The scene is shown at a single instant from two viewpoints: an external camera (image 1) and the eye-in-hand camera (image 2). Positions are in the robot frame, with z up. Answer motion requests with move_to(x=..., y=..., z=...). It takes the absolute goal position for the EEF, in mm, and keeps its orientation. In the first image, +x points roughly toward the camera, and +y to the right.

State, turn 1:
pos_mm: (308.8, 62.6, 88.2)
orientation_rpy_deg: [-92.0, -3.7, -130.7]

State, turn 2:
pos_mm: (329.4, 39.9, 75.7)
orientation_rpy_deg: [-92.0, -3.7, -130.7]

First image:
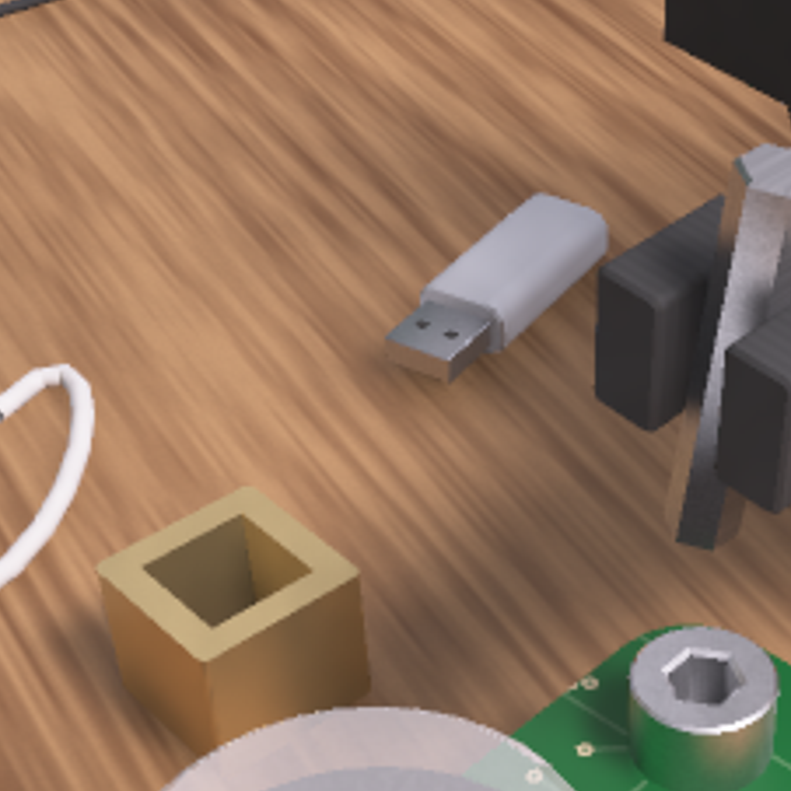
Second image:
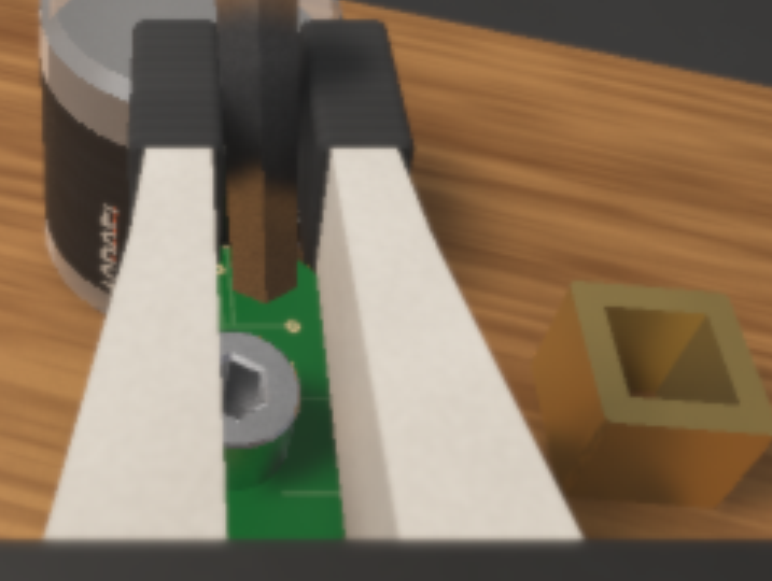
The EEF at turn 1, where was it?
(308.8, 62.6, 88.2)
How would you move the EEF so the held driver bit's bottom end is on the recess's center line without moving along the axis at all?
move_to(x=329.9, y=41.0, z=75.7)
